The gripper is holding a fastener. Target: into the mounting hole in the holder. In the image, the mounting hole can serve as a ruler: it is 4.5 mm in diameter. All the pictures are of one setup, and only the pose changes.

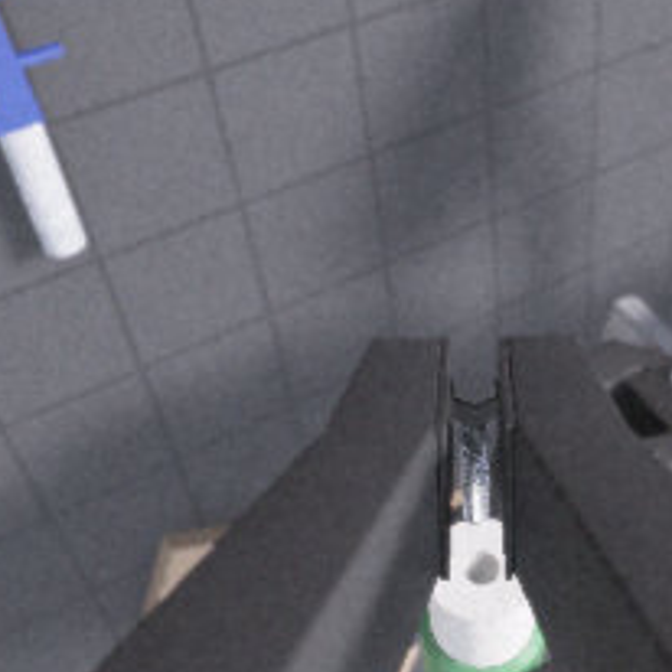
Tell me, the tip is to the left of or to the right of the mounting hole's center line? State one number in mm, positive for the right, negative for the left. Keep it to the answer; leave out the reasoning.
-0.6
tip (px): (475, 515)

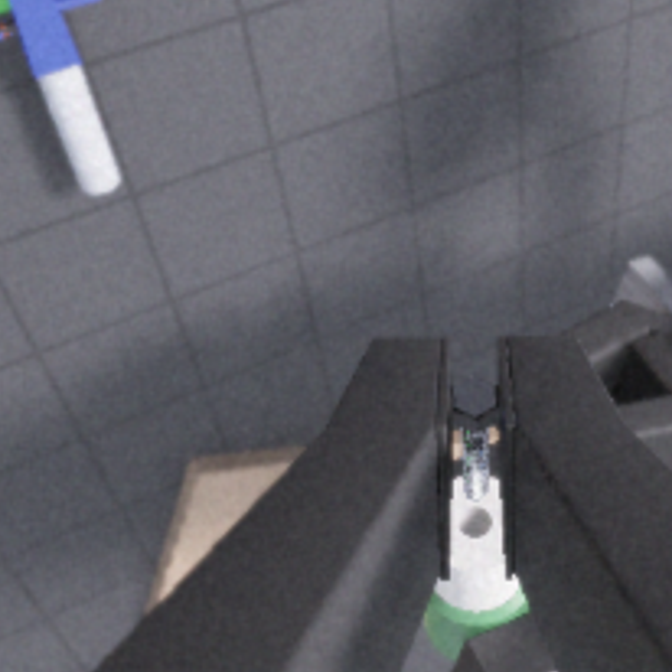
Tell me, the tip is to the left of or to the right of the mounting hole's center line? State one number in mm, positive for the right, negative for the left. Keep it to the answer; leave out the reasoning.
0.2
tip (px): (476, 491)

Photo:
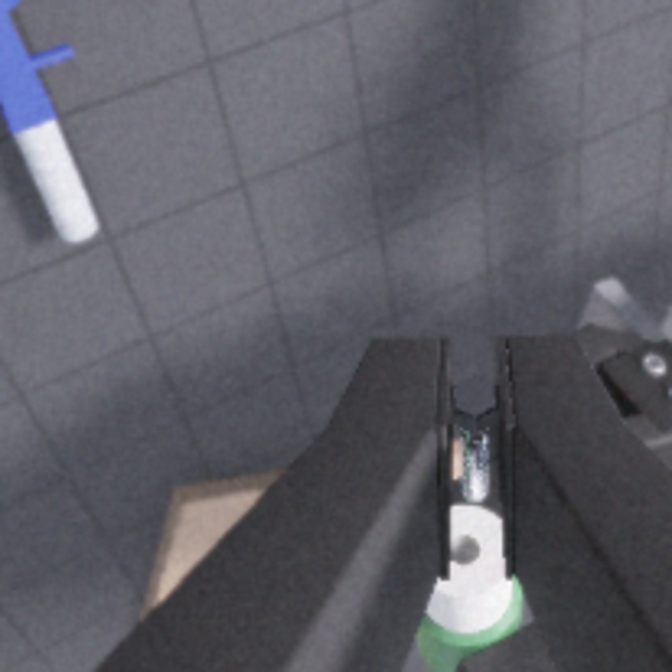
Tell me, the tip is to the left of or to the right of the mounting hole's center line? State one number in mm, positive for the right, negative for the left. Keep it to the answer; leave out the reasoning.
1.5
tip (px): (474, 490)

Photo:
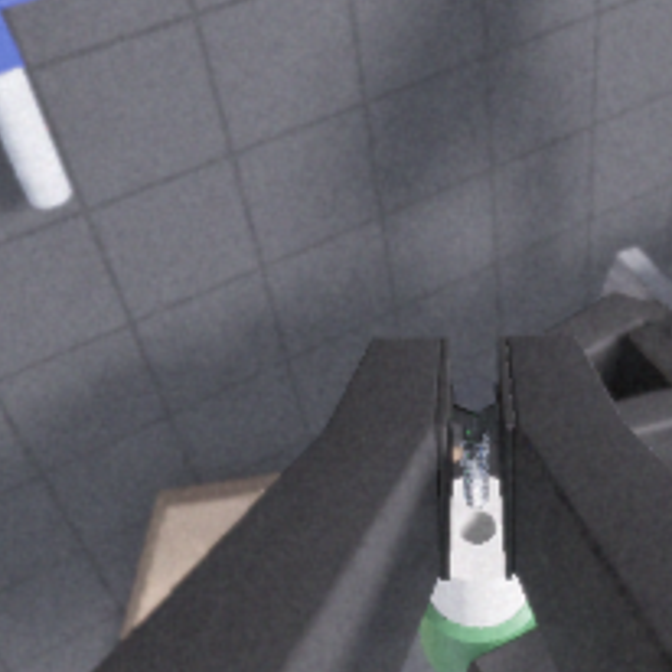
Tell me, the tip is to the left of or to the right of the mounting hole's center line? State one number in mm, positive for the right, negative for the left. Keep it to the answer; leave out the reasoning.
-0.1
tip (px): (476, 499)

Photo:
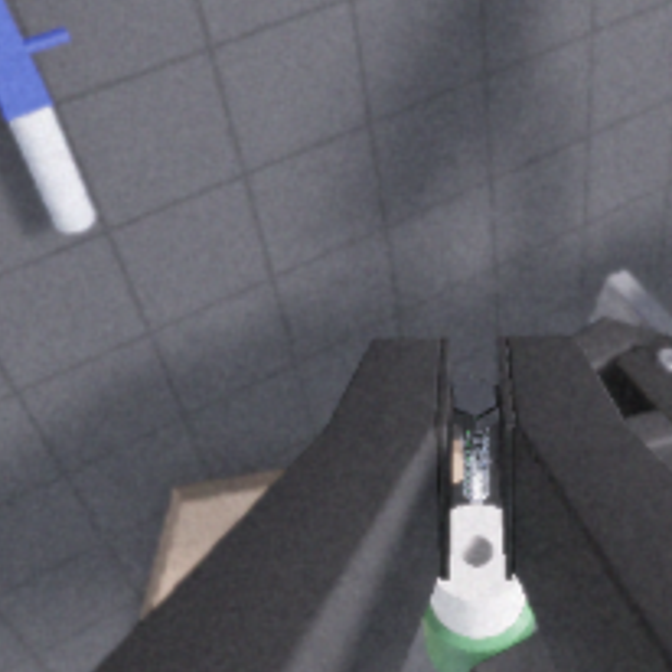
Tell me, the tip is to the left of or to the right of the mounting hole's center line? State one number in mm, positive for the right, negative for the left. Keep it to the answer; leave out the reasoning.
0.0
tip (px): (476, 491)

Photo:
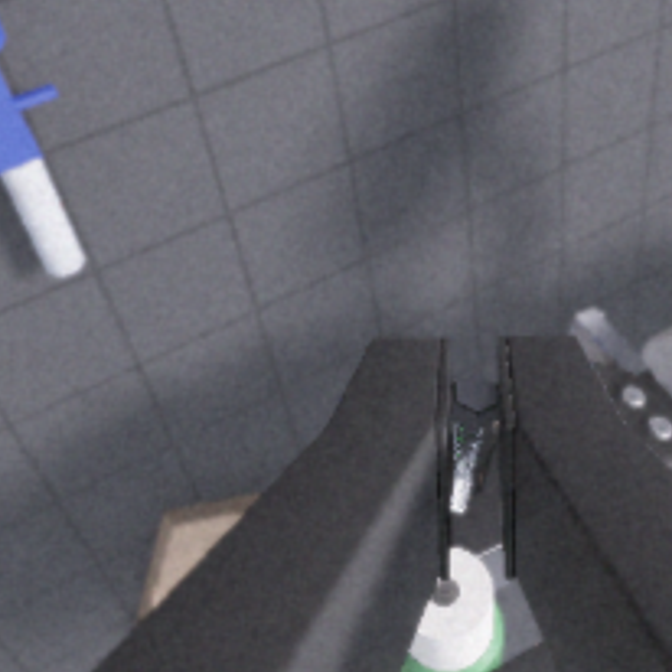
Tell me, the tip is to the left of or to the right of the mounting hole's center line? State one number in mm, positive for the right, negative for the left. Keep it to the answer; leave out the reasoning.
2.0
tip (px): (453, 502)
